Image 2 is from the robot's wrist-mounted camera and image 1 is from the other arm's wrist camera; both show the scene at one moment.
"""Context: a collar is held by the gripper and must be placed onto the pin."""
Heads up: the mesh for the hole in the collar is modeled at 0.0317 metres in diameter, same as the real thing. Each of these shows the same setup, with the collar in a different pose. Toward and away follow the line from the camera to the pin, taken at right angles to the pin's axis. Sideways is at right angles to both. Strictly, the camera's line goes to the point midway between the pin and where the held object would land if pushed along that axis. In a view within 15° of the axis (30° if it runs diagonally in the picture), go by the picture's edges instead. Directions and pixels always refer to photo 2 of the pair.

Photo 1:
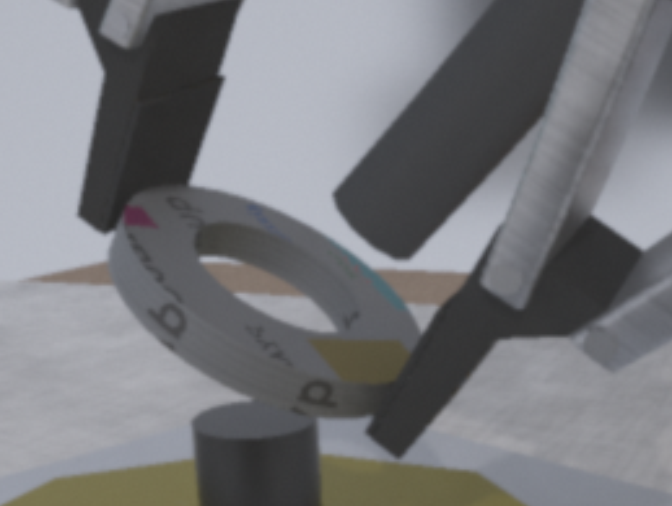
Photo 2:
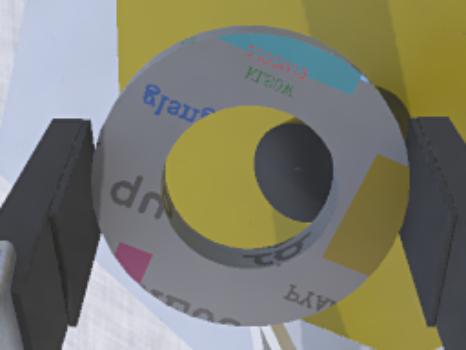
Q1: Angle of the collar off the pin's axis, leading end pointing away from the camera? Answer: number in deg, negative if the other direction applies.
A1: 27.1

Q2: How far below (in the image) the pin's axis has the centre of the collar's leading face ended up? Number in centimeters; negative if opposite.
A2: -0.48

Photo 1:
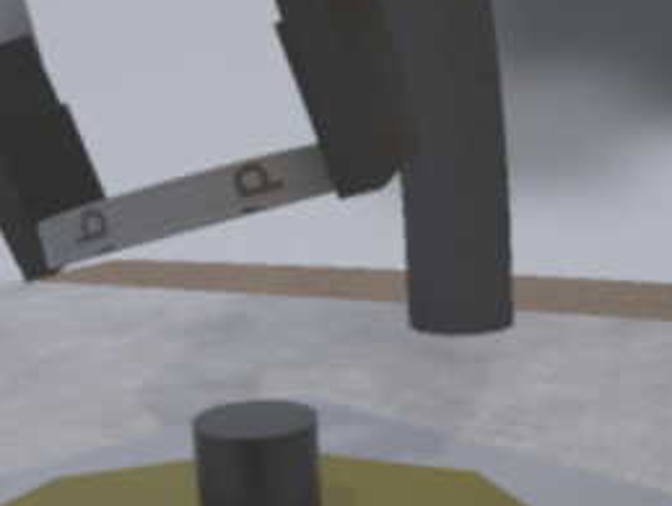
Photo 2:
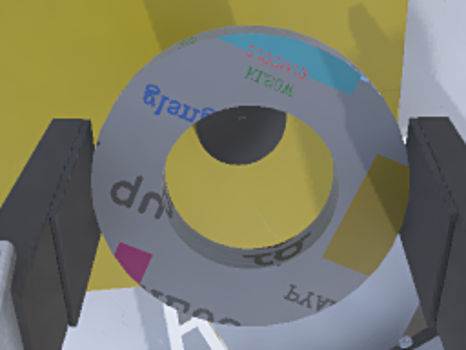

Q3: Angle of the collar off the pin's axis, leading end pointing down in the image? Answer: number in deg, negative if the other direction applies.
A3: -1.6

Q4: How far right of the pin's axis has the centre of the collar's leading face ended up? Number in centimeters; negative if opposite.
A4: -0.58

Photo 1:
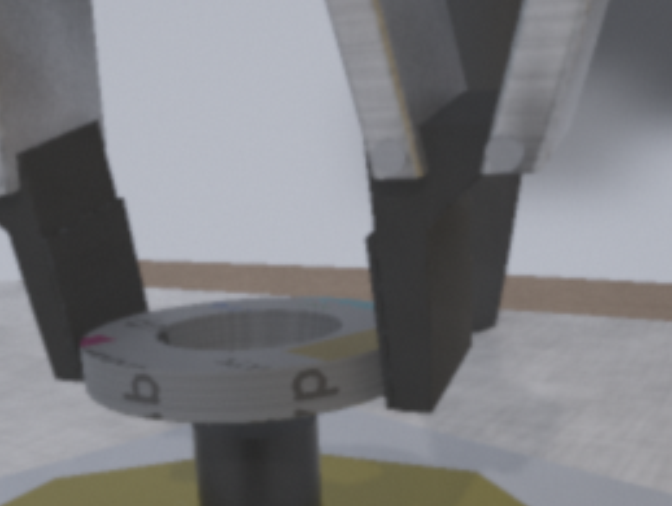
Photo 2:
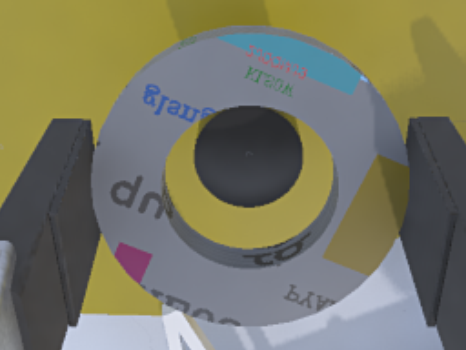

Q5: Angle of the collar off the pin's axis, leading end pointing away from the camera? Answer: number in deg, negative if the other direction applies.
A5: 0.0

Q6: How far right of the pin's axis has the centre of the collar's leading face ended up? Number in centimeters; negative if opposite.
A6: 0.00

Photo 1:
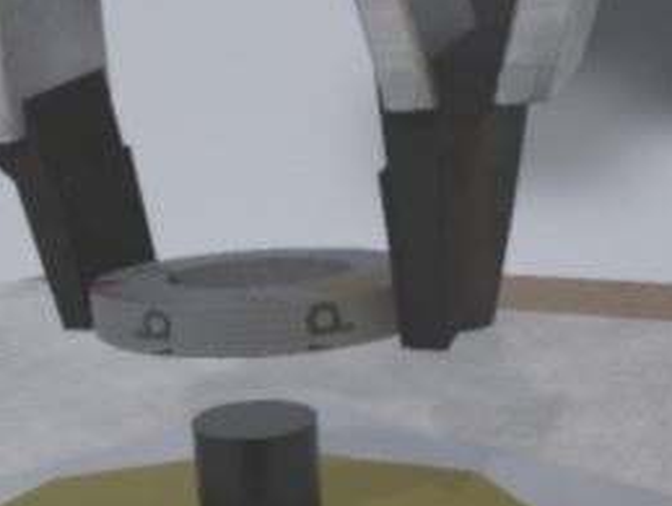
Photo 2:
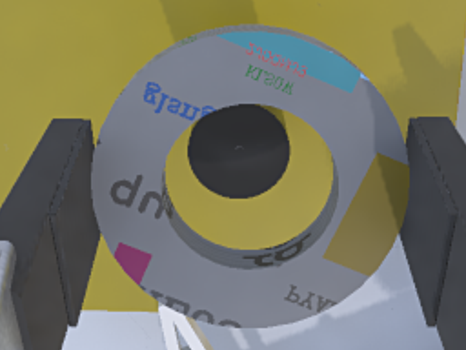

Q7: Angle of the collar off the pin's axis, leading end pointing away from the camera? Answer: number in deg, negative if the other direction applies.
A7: -0.3

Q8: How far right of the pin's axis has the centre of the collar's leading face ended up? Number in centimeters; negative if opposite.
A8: 0.20
